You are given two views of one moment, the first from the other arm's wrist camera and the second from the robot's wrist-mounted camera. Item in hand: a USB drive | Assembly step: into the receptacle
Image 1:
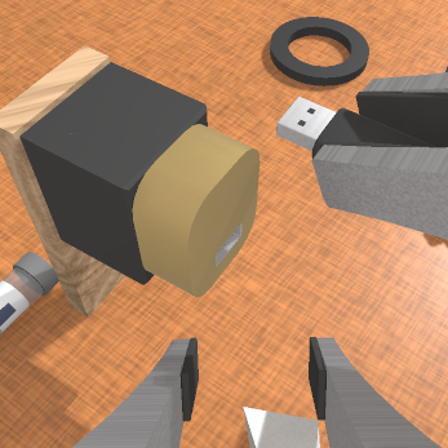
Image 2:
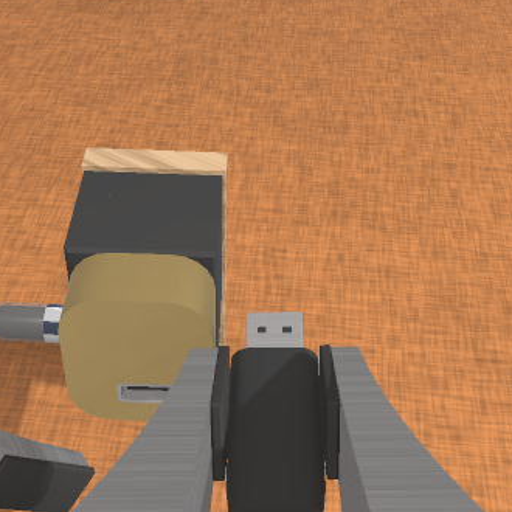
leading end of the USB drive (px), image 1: (287, 115)
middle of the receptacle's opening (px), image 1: (228, 244)
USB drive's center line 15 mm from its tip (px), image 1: (336, 137)
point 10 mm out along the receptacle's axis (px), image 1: (259, 260)
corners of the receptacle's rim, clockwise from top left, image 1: (240, 225), (240, 235), (217, 264), (217, 254)
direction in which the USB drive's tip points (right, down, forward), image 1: [-0.86, -0.46, 0.22]
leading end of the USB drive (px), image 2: (274, 319)
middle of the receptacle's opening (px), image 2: (147, 393)
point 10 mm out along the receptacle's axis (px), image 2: (143, 426)
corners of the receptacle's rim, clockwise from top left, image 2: (120, 385), (173, 387), (174, 400), (121, 399)
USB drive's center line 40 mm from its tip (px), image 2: (275, 467)
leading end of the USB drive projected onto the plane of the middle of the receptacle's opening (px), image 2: (274, 318)
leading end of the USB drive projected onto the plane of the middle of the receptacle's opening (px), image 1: (286, 115)
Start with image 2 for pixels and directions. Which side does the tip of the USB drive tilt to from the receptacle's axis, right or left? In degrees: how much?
0°
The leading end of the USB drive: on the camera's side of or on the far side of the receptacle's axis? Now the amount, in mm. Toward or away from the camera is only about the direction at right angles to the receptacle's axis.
camera's side, 26.7 mm
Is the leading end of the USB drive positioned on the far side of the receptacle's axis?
no
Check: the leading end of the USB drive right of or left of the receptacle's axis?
right
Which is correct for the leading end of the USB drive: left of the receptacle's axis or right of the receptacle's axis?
right
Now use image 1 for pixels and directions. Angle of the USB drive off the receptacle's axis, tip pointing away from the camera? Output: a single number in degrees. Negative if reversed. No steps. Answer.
0
